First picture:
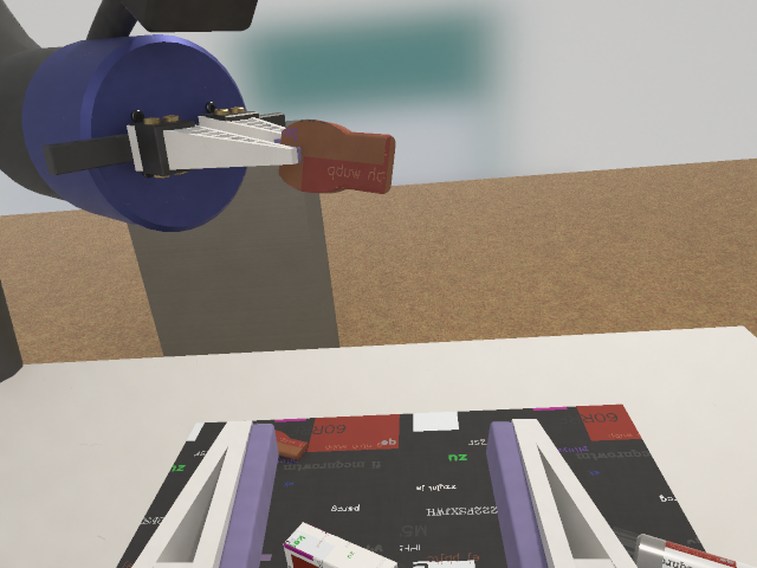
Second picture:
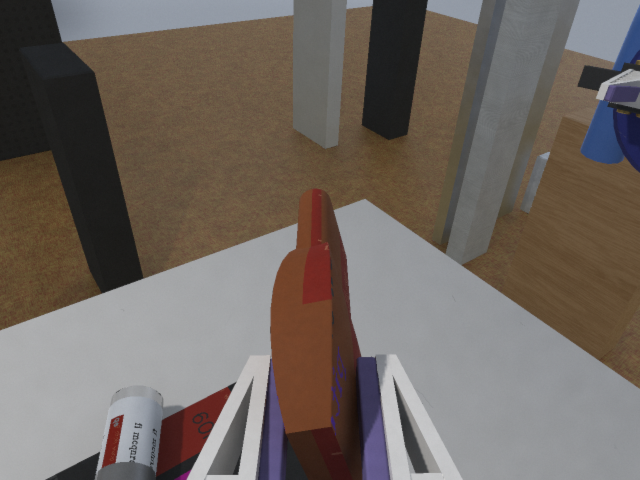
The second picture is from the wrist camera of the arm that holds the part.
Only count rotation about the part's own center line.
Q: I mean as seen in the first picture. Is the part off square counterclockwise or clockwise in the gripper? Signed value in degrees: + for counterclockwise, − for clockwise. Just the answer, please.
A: -14
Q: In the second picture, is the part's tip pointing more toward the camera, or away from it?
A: Away
